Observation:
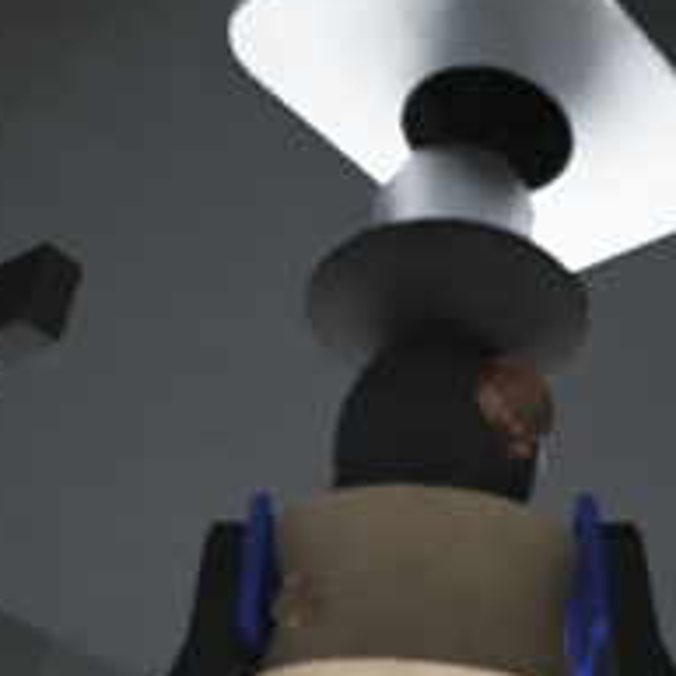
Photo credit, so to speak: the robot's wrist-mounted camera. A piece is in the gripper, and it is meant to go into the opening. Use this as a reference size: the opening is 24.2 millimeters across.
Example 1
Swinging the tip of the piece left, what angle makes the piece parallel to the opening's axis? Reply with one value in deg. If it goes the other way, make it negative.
-9

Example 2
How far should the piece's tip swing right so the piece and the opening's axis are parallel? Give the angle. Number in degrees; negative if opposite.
+9

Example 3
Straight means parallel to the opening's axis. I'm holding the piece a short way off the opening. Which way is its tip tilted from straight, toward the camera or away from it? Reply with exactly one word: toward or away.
away

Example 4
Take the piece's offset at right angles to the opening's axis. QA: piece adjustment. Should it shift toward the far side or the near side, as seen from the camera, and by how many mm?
Near side, 6 mm

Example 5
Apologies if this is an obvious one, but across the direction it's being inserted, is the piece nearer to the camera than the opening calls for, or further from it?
further

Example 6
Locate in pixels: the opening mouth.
(486, 136)

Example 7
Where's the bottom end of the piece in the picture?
(457, 187)

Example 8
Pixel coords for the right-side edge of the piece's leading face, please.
(517, 197)

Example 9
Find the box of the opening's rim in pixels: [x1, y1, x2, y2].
[405, 69, 569, 194]

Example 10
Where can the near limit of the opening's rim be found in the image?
(504, 74)

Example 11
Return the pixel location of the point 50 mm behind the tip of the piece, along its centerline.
(432, 489)

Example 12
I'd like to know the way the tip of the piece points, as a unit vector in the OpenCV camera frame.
[0.08, -0.89, 0.44]

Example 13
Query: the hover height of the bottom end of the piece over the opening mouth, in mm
5 mm

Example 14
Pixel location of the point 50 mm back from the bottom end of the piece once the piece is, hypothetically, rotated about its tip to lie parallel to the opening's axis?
(374, 482)
